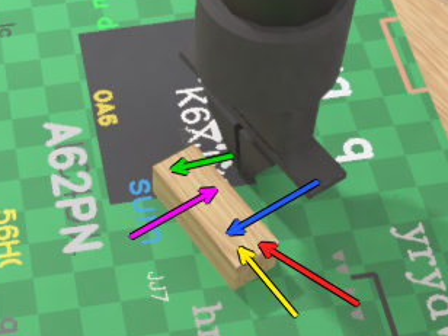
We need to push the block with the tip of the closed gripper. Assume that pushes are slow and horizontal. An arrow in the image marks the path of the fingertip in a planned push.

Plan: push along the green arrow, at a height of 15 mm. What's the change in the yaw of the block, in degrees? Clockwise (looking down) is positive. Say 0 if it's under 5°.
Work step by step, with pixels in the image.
The push goes from (231, 155) to (173, 169).
In the image, it goes mostly left.
The center of mass is at (213, 215).
The push's line passes above the center of mass.
Pushing left, above the center of mass, turns it counterclockwise.
Answer: -31
